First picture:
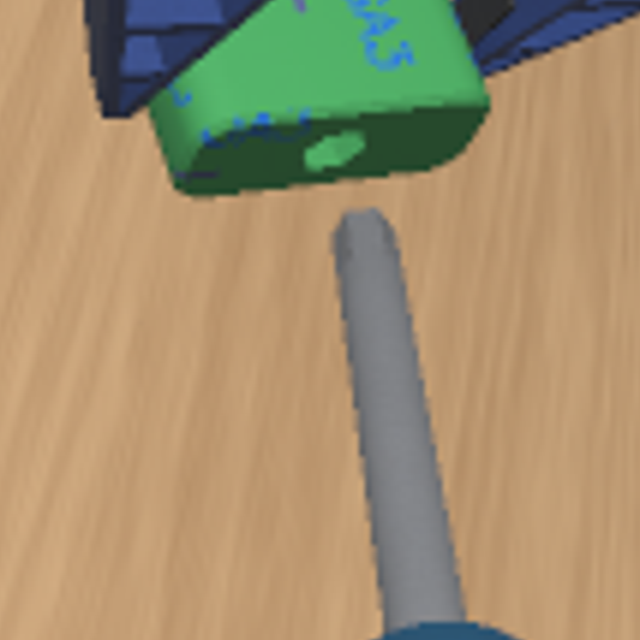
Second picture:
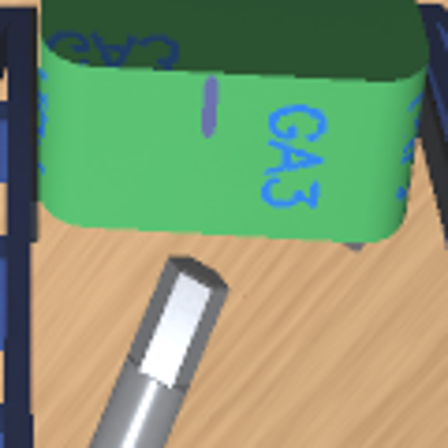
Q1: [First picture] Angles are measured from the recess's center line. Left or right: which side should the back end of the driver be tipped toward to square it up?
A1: Right

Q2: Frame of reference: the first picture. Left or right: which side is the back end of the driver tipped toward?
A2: Left

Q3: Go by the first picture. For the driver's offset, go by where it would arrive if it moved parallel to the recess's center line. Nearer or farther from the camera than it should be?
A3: nearer

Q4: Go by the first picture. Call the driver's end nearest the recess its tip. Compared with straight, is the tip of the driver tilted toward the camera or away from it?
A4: The tip is tilted 37° away from the camera.

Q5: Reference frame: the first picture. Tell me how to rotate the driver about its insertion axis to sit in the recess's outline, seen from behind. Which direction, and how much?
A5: Clockwise, 16 degrees

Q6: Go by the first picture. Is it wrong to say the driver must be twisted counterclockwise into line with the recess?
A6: Yes
